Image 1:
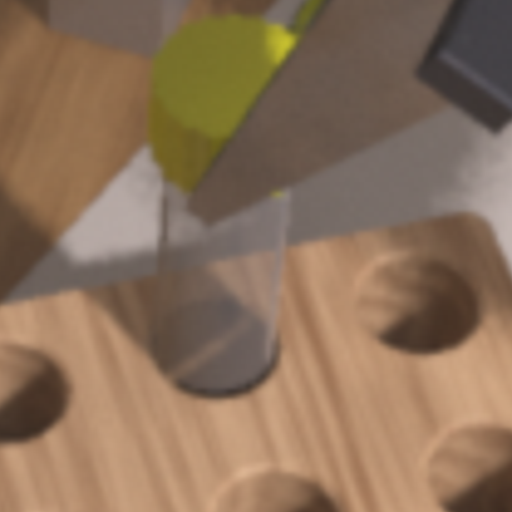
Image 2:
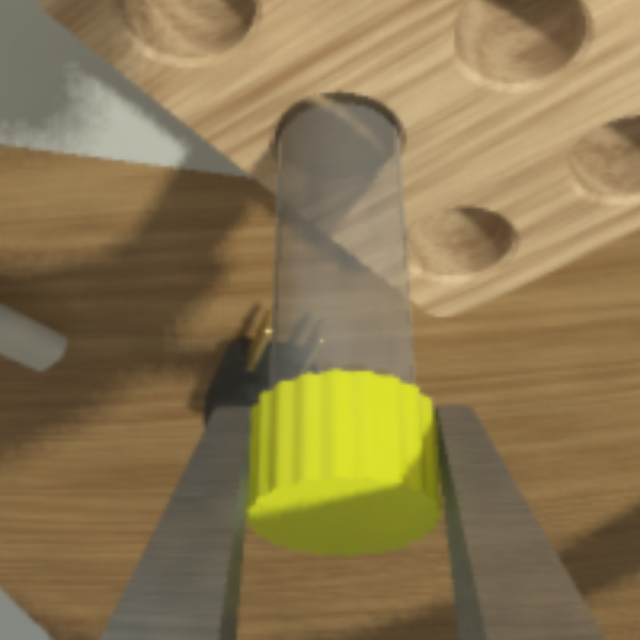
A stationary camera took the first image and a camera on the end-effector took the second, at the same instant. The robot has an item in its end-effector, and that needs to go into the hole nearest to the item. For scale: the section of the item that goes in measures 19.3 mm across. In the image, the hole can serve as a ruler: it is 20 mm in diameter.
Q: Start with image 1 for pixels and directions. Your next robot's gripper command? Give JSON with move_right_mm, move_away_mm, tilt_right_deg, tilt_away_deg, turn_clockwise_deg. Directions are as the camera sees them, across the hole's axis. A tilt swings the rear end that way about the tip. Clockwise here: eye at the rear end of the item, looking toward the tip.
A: {"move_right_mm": 0.1, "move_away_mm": 0.3, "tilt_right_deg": 0, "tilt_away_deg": 0, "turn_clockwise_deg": 0}
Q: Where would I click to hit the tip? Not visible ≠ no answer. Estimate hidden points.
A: [213, 345]
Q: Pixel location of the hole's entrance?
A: [213, 344]
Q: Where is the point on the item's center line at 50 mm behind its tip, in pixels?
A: [229, 143]
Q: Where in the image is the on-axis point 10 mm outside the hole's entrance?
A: [216, 307]
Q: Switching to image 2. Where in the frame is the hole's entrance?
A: [337, 141]
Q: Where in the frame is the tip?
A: [339, 142]
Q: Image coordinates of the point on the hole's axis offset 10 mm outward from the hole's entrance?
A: [338, 188]
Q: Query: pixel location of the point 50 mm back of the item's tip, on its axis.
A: [342, 417]
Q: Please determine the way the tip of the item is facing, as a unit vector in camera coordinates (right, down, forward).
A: [0.00, -0.71, 0.71]
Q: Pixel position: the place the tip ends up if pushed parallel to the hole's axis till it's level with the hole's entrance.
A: [339, 141]
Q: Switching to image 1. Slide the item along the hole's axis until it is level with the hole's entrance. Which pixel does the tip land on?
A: [213, 346]
